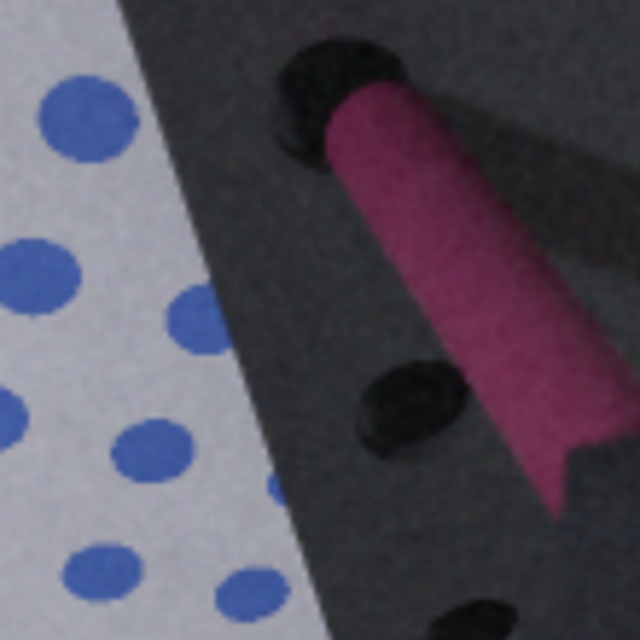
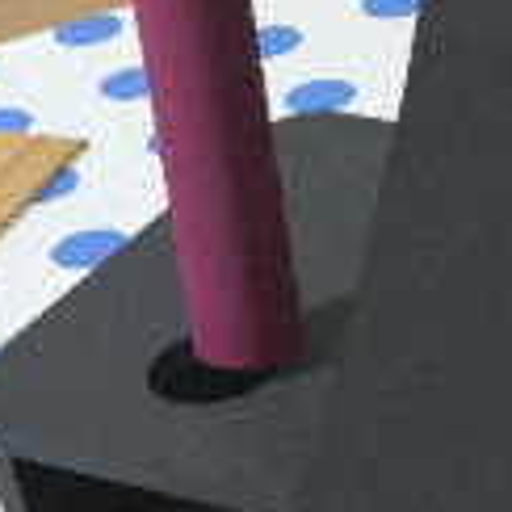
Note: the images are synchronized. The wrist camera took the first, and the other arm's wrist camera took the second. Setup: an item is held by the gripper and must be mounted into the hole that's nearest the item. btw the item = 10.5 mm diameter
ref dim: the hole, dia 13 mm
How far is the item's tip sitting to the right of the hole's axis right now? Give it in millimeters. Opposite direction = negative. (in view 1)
2
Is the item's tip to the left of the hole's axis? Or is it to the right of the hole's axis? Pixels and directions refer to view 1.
right
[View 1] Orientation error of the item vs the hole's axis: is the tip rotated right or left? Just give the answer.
left
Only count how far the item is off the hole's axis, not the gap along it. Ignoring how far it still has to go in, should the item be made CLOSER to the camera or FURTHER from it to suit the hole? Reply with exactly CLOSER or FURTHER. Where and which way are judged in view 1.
CLOSER
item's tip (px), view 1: (384,138)
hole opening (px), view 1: (343,107)
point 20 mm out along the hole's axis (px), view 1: (400,227)
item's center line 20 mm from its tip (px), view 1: (463,253)
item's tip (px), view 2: (250,341)
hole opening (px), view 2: (214,366)
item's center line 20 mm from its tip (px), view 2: (217,151)
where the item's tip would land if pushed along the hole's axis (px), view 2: (253,357)
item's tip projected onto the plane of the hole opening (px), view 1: (379,128)
